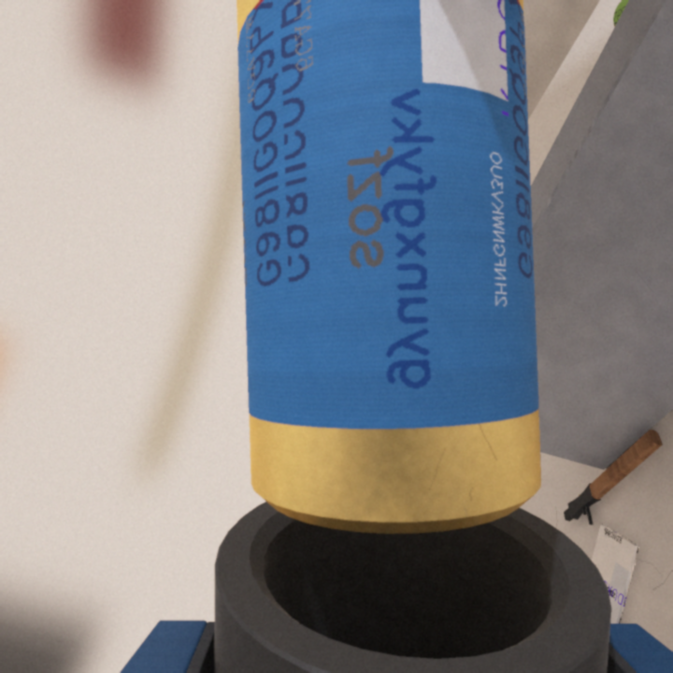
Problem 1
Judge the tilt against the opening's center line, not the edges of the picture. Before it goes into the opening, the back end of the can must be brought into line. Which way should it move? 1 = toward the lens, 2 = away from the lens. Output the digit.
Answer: 1

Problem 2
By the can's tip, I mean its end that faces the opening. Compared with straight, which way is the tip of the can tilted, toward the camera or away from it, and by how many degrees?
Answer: Toward the camera, 6°

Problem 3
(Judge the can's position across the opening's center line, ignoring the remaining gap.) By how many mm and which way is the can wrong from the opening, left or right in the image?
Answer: 2 mm left

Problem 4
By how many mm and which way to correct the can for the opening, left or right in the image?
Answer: 2 mm right

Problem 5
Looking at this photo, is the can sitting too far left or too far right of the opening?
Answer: It's sitting too far left.

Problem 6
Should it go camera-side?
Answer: No.

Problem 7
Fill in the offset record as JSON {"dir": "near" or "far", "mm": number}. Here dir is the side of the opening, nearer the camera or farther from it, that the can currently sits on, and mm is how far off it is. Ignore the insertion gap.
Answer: {"dir": "near", "mm": 2}

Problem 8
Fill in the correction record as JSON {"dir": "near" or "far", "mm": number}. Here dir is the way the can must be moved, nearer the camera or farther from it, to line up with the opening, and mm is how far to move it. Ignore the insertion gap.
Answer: {"dir": "far", "mm": 2}

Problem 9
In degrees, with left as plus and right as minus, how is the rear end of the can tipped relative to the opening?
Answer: +4°

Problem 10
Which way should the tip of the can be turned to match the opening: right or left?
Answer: Left

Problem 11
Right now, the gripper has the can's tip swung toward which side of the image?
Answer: Right
